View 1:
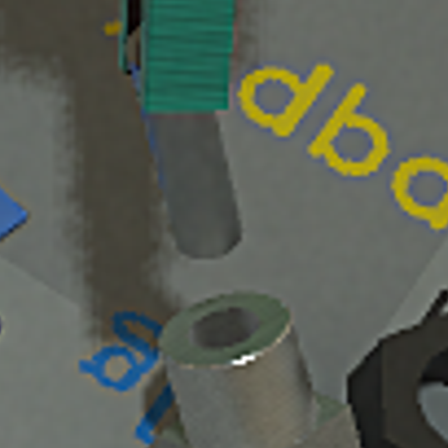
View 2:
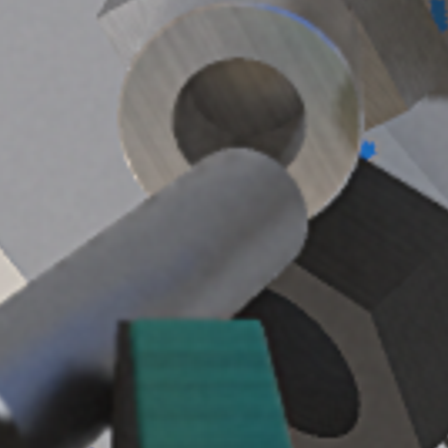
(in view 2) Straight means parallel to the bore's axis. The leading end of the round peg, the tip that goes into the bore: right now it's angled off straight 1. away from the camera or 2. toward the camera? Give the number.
2

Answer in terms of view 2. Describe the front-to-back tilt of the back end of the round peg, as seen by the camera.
Leaning away from the camera

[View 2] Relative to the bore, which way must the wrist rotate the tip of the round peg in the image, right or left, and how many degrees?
Left, 19 degrees

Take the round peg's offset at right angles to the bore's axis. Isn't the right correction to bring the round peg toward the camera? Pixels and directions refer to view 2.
Yes

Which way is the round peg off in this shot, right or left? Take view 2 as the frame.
It's off to the right.

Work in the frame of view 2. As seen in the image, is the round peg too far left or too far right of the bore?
Too far right

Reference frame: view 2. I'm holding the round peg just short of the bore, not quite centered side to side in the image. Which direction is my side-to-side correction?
Leftward.
